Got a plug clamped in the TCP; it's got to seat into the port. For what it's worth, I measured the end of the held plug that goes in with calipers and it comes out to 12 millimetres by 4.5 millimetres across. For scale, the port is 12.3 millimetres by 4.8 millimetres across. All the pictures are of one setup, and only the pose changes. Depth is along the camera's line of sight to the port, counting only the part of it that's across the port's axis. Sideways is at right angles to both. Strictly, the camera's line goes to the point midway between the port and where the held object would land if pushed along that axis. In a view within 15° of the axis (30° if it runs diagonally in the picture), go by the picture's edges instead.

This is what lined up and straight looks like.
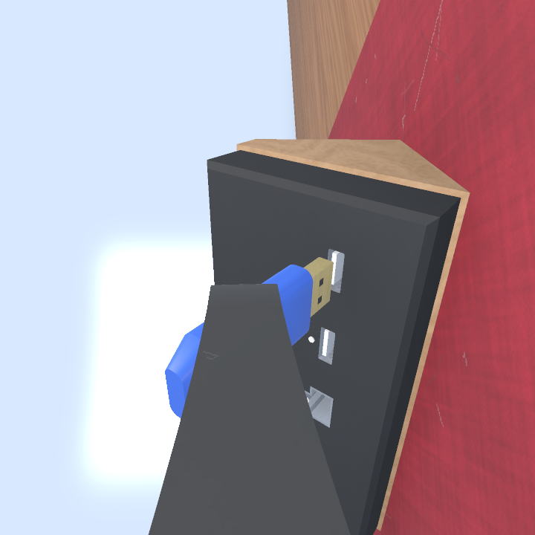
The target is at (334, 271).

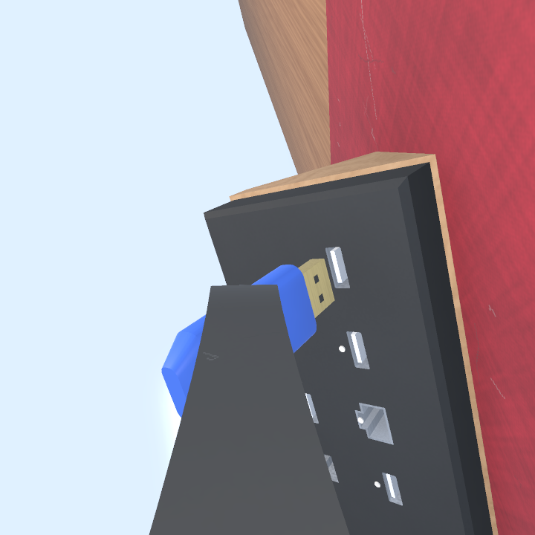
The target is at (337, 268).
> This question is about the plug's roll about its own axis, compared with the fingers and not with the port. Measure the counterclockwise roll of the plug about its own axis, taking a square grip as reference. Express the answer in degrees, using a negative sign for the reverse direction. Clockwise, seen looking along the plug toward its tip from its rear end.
21
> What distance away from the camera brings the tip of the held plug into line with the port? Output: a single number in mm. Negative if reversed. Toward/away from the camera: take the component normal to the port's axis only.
-0.1
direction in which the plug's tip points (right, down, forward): [0.60, -0.38, 0.70]

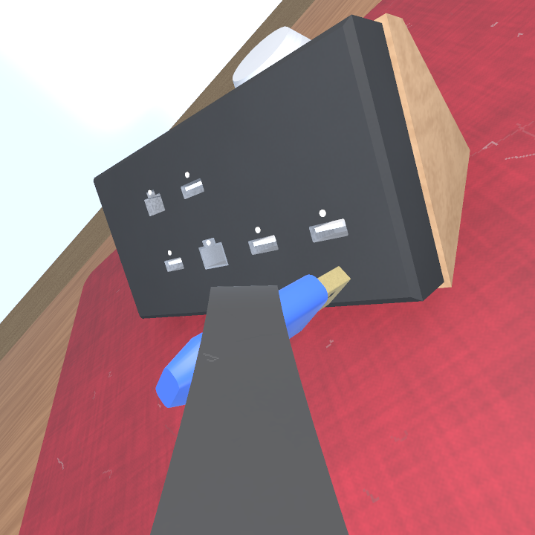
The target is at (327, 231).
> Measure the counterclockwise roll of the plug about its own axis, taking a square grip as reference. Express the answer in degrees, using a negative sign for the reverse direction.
-28
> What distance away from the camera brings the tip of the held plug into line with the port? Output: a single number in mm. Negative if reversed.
1.9
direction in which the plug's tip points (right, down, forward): [0.69, -0.34, 0.64]

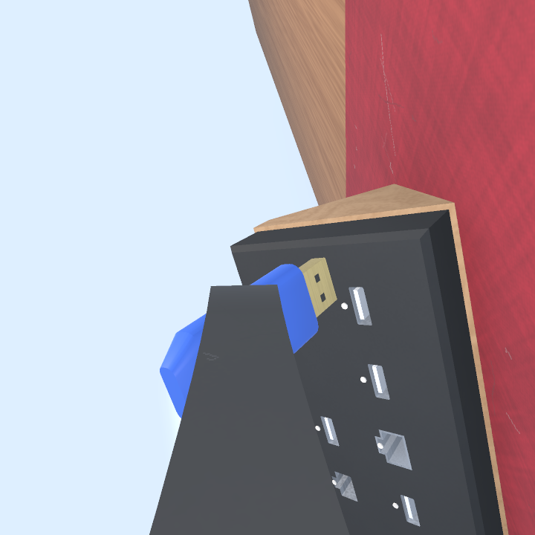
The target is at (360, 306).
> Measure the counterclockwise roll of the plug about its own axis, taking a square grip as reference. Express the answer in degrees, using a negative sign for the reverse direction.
23
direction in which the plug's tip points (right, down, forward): [0.61, -0.39, 0.69]

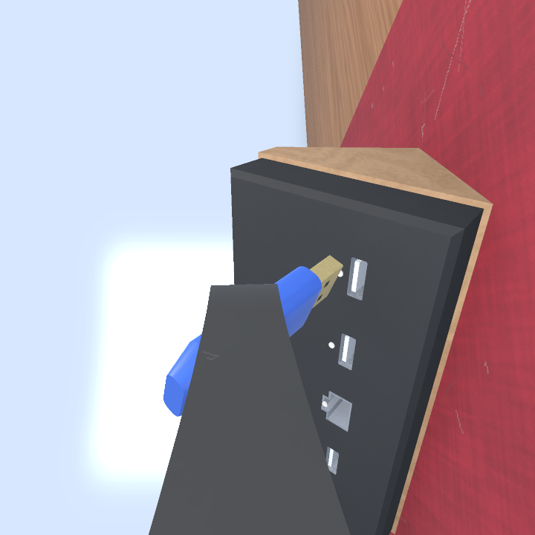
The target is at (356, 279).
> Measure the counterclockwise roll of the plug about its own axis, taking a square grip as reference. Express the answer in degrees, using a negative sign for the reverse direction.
-20
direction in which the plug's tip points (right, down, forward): [0.64, -0.41, 0.64]

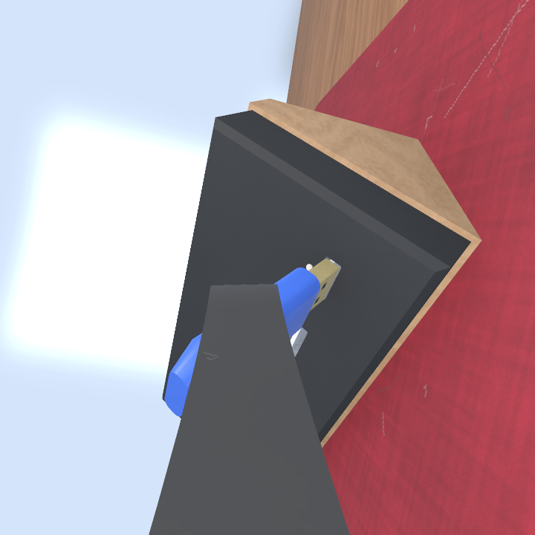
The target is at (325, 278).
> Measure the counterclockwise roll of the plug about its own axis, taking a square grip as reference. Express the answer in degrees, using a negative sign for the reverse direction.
-18
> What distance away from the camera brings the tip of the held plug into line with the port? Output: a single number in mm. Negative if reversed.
0.0
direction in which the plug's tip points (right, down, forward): [0.62, -0.39, 0.69]

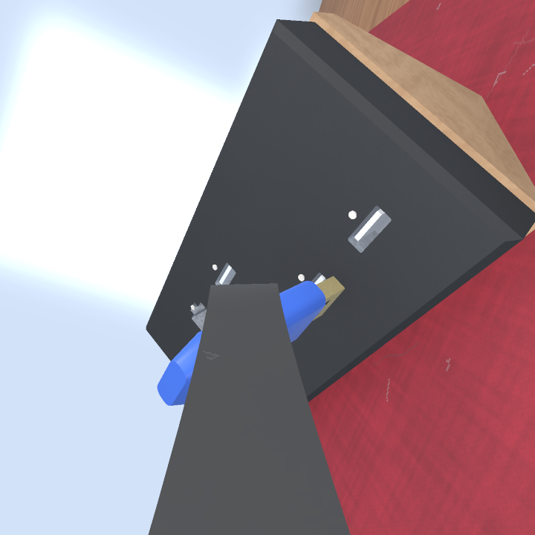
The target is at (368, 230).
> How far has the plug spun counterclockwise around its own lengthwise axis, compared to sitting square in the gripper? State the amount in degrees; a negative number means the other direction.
-27
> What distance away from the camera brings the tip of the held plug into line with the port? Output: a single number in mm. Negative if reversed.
-20.2
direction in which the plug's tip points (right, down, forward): [0.65, -0.26, 0.72]

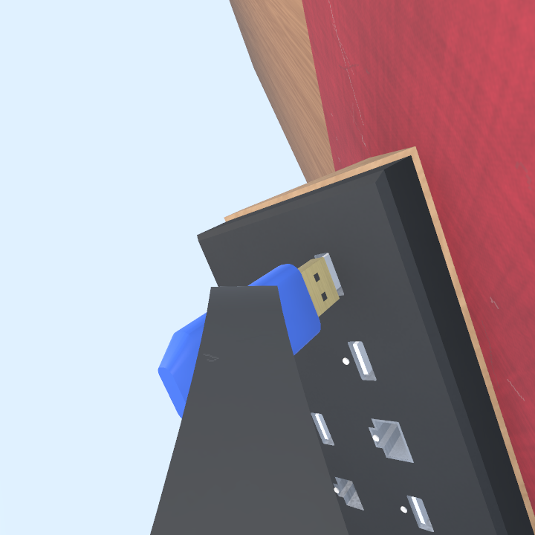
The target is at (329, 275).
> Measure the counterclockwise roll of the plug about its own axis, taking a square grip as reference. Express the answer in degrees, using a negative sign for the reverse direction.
29
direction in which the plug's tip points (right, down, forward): [0.62, -0.39, 0.68]
